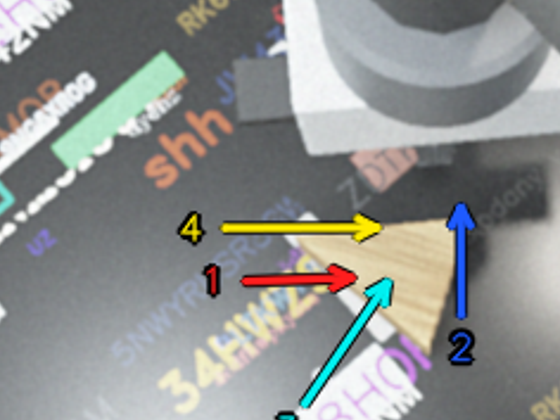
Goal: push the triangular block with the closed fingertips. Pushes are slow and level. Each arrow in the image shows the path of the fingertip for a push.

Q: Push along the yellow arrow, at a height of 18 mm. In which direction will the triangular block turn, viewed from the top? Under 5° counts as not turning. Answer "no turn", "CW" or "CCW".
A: no turn
